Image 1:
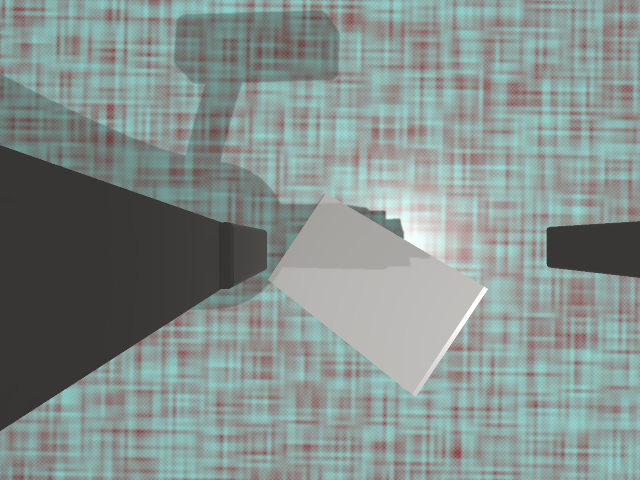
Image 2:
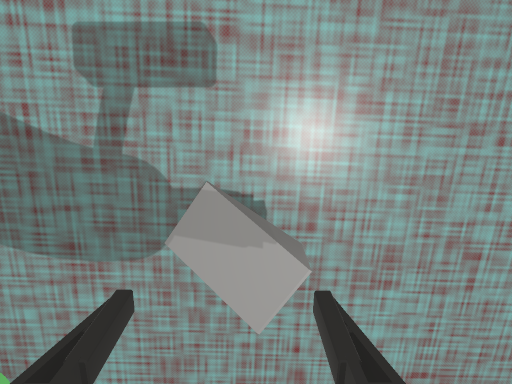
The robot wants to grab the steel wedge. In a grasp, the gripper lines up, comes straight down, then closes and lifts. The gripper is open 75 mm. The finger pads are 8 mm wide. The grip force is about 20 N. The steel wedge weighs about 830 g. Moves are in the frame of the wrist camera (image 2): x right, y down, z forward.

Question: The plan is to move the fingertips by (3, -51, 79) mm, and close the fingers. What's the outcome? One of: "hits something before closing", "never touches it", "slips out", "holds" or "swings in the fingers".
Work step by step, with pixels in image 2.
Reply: Open fingertips: (184, 183) and (295, 184)
Their height above the table: 11 mm
Way in: clear.
Between the pads: nothing. They close 5 mm short of it.
Answer: never touches it

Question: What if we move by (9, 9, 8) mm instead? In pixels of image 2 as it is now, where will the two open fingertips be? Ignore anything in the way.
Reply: (162, 315) and (330, 315)
